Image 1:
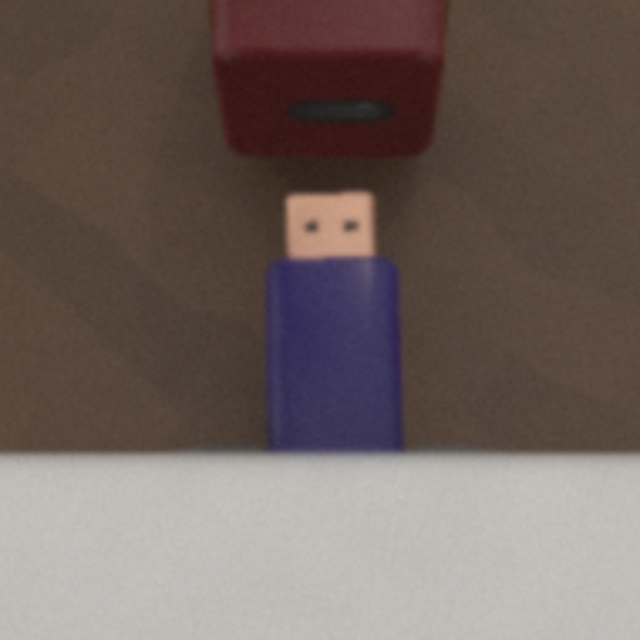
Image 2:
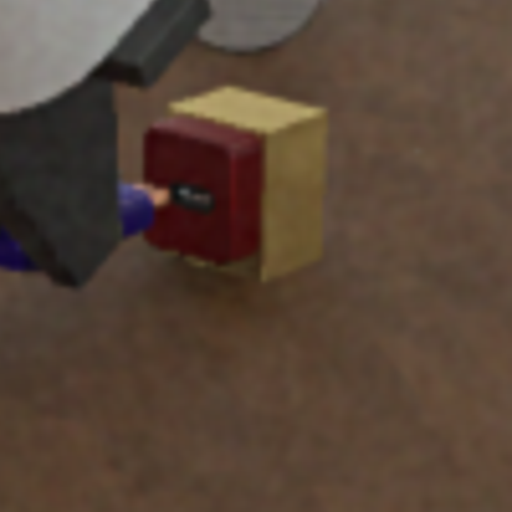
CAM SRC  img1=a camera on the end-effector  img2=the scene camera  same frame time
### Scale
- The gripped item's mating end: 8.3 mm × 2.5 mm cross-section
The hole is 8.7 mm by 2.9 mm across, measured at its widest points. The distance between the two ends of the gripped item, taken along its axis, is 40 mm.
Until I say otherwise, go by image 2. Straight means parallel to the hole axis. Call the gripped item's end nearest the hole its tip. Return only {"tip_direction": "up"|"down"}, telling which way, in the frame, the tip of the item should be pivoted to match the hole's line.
{"tip_direction": "down"}
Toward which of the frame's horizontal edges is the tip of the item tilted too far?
Toward the top edge
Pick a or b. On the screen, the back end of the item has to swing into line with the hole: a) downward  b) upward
b
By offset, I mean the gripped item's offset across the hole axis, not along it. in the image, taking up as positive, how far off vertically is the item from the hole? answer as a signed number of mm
+3 mm
